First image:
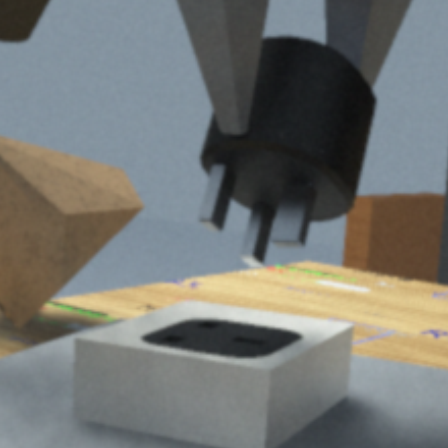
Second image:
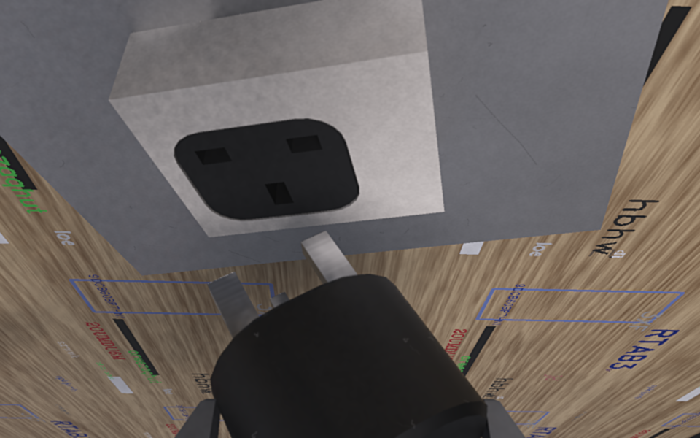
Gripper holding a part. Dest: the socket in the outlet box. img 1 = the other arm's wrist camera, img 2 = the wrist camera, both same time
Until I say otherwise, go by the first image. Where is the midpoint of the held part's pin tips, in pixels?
[261, 245]
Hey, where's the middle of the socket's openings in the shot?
[224, 336]
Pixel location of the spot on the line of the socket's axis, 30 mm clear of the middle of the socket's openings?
[231, 224]
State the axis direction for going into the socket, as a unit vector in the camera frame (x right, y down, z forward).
[-0.07, 0.96, 0.26]
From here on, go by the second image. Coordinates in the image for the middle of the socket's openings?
[270, 175]
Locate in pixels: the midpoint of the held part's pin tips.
[274, 285]
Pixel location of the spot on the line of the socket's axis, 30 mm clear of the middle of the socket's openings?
[259, 284]
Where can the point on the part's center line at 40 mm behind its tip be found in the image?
[361, 432]
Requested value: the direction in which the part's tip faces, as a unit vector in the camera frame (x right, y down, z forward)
[-0.50, -0.64, 0.59]
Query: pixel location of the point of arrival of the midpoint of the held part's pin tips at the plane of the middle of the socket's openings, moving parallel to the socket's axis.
[281, 196]
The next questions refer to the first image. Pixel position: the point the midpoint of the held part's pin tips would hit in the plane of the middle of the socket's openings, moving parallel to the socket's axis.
[255, 341]
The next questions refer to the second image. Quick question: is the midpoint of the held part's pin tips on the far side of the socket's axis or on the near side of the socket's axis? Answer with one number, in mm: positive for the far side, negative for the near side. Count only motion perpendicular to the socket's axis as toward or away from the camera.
8
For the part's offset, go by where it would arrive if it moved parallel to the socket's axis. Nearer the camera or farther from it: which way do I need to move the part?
Nearer the camera.
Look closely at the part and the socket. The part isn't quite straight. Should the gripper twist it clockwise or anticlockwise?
anticlockwise
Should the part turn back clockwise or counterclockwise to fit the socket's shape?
counterclockwise
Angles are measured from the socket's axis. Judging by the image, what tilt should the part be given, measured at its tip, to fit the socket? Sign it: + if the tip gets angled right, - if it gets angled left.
28°
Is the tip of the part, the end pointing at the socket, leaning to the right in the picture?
No
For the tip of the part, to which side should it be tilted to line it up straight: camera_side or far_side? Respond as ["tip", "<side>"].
["tip", "camera_side"]
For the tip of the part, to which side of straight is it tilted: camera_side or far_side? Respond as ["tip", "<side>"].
["tip", "far_side"]
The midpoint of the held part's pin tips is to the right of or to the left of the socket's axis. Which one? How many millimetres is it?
right, 3 mm
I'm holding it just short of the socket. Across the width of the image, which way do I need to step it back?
To the left.
